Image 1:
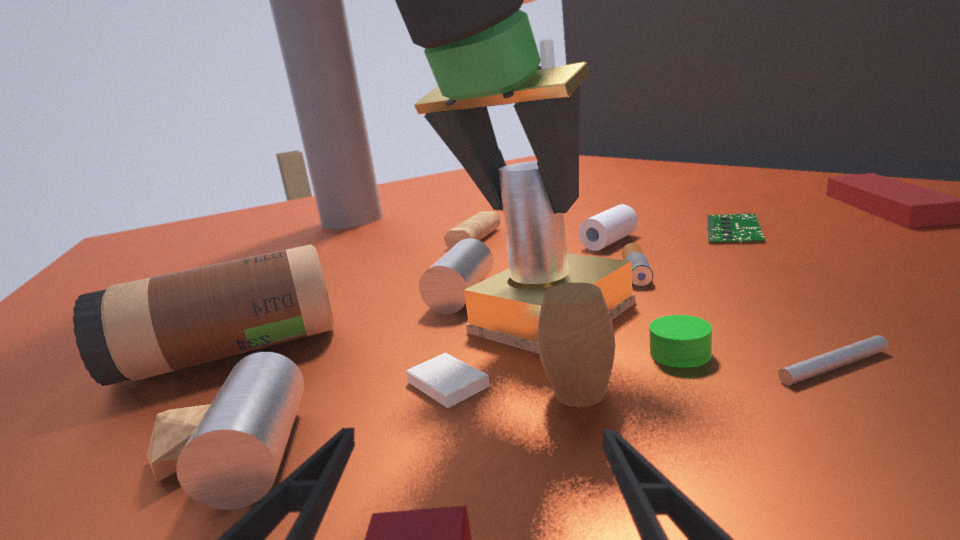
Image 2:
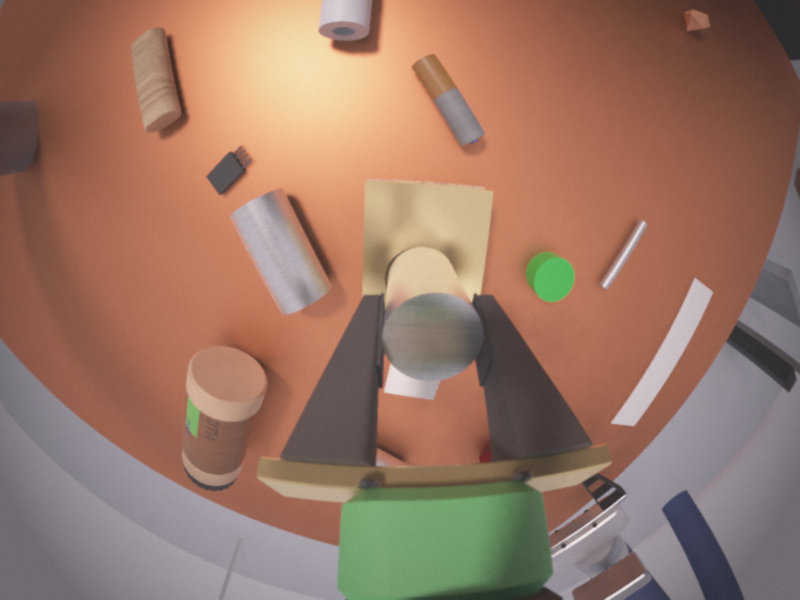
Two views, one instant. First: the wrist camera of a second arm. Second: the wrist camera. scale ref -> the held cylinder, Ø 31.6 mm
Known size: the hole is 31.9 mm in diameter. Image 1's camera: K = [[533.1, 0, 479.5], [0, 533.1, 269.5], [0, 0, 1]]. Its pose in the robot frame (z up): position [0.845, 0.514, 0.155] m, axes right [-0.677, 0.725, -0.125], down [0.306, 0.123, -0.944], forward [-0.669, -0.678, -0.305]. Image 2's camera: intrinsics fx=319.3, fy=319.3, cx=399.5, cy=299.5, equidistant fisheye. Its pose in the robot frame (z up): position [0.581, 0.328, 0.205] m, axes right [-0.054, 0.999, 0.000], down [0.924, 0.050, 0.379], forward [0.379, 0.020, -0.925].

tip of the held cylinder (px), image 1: (539, 273)
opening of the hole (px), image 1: (536, 278)
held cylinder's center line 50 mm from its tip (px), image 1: (530, 182)
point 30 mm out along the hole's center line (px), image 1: (530, 225)
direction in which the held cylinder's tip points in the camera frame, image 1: [0.13, 0.94, 0.31]
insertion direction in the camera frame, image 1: [0.13, 0.94, 0.31]
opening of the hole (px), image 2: (417, 279)
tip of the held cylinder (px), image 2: (421, 279)
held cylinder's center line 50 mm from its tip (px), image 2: (430, 327)
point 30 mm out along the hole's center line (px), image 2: (421, 303)
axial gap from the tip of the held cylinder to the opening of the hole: 2.8 mm
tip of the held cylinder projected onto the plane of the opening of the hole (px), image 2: (421, 277)
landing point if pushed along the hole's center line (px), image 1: (540, 278)
